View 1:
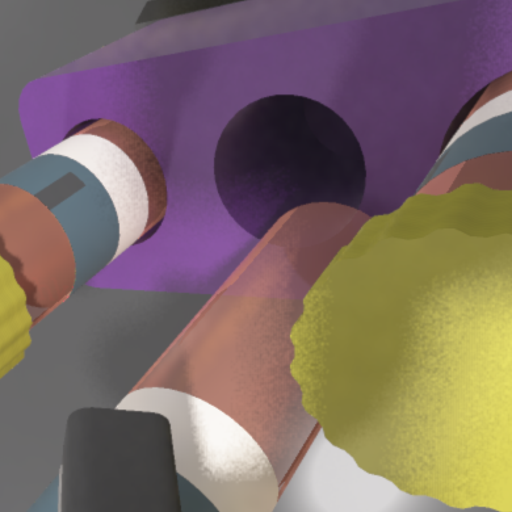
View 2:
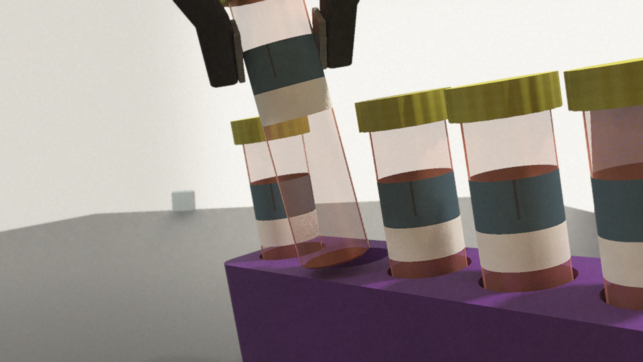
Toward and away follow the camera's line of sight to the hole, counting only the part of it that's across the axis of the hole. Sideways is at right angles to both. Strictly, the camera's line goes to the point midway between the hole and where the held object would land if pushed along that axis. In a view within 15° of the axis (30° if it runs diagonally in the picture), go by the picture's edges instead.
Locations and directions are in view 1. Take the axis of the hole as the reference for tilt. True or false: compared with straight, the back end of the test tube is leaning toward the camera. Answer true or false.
false
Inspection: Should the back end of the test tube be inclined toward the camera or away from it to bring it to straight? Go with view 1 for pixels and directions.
The back end should be inclined 5° toward the camera.
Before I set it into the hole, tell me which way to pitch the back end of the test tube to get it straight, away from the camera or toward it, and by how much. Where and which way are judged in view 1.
Toward the camera by 5°
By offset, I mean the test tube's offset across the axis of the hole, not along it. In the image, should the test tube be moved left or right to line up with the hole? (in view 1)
Left
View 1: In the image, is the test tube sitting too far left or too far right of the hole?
Right
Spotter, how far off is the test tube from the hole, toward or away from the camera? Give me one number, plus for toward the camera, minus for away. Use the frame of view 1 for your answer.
-4.8 mm
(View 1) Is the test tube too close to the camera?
No.
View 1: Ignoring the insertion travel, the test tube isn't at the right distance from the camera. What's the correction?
Bring it closer to the camera.
